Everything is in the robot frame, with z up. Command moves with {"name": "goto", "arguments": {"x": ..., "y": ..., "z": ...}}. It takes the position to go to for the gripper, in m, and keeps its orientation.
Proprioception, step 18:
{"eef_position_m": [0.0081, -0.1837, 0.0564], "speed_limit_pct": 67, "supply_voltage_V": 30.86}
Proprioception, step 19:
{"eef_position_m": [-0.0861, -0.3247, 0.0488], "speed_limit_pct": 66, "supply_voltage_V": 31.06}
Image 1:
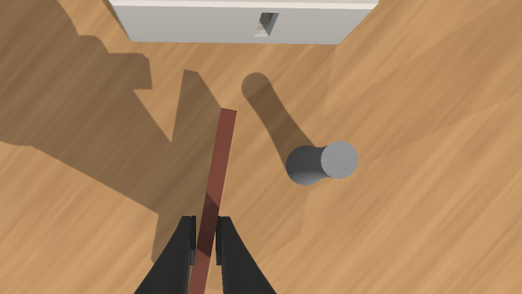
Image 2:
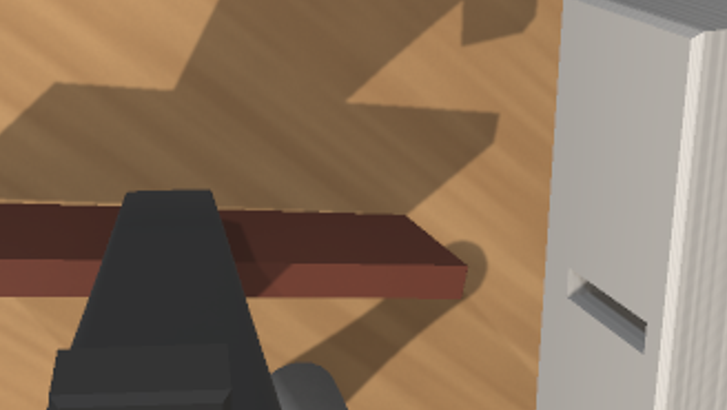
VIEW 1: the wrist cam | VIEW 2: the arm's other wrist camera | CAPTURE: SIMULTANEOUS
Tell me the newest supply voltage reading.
31.06 V

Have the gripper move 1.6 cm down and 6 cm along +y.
{"name": "goto", "arguments": {"x": -0.0861, "y": -0.2647, "z": 0.0328}}
